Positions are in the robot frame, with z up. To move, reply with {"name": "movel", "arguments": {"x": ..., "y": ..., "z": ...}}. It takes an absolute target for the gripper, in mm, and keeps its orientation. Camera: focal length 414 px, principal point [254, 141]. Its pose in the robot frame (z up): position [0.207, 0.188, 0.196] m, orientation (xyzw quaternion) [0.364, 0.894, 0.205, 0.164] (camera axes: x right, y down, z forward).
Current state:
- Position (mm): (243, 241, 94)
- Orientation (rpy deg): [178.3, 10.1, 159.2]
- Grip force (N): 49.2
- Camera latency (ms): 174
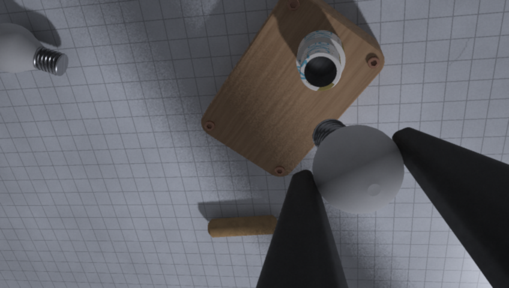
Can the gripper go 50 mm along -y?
{"name": "movel", "arguments": {"x": 243, "y": 191, "z": 94}}
